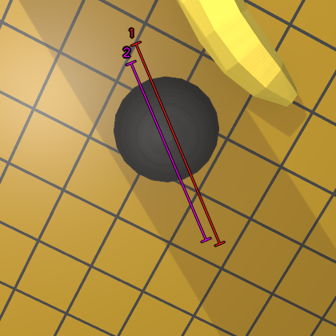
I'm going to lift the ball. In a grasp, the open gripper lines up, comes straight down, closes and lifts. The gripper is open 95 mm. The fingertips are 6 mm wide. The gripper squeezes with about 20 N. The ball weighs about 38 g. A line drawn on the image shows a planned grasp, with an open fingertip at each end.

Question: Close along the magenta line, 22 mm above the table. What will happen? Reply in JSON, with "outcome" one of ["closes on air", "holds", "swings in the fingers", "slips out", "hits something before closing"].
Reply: {"outcome": "holds"}
